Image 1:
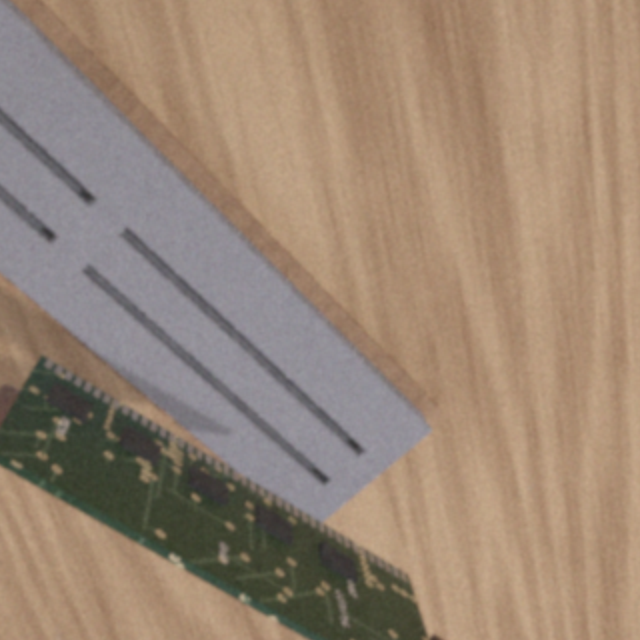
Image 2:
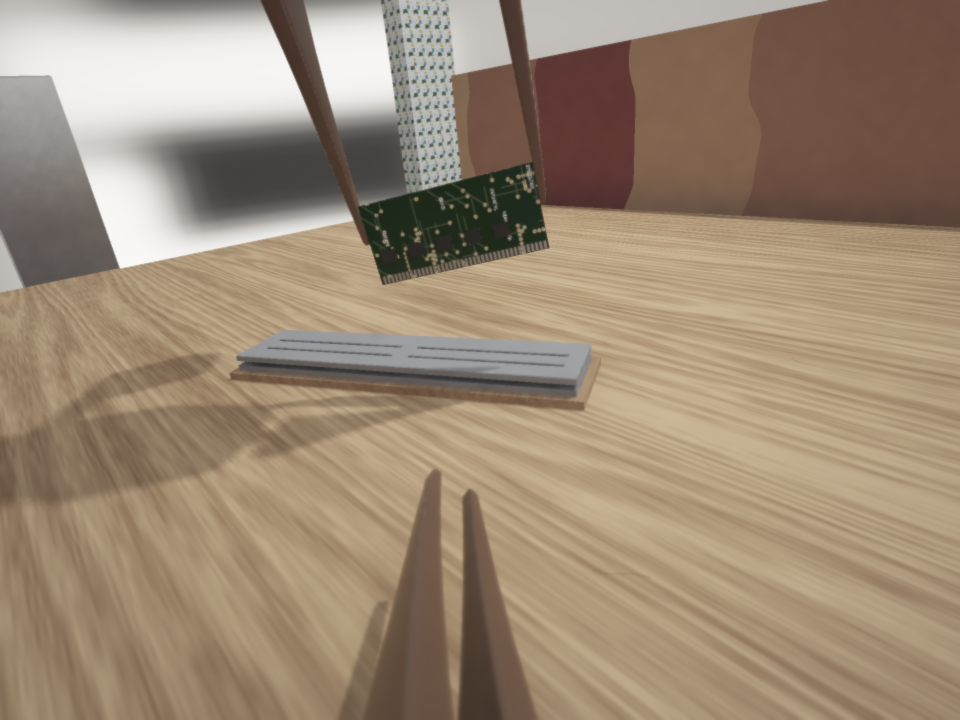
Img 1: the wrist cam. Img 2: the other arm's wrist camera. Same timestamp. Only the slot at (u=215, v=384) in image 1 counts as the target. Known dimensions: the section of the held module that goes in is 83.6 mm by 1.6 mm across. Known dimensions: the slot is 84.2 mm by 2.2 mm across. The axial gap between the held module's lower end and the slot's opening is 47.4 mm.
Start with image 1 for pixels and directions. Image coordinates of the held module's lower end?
(231, 472)
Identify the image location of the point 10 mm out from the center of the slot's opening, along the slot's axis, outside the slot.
(219, 404)
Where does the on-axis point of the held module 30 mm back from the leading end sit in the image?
(231, 559)
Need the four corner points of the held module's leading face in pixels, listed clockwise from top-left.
(51, 359), (400, 569), (395, 574), (46, 366)
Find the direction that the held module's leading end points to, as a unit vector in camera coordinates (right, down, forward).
[-0.05, -0.30, 0.95]
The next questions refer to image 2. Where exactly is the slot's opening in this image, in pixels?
(480, 360)
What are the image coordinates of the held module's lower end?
(463, 267)
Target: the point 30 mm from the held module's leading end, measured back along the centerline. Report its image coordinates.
(447, 204)
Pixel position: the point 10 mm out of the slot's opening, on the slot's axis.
(479, 342)
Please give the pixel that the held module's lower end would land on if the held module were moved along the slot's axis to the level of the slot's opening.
(473, 357)
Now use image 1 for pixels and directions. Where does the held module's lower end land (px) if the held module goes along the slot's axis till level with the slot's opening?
(209, 361)
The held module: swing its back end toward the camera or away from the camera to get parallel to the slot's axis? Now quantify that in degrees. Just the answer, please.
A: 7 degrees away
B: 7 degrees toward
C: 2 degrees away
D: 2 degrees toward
A
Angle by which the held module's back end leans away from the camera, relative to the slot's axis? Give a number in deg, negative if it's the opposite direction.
-7
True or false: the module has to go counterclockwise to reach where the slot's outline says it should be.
False.
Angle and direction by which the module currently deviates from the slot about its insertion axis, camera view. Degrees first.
13° counterclockwise
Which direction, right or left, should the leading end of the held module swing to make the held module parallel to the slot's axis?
Left
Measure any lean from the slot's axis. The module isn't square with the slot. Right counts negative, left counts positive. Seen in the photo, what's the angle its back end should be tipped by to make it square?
-5°
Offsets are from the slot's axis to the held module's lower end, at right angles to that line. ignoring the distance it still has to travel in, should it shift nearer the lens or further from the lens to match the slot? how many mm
further from the lens, 6.2 mm
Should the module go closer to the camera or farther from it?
Farther
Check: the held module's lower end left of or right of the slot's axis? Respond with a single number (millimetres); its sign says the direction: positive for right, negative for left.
-0.4
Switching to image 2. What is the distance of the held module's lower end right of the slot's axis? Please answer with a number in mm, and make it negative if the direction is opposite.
-3.9
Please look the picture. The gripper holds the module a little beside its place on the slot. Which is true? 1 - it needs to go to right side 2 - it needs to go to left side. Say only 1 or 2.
1
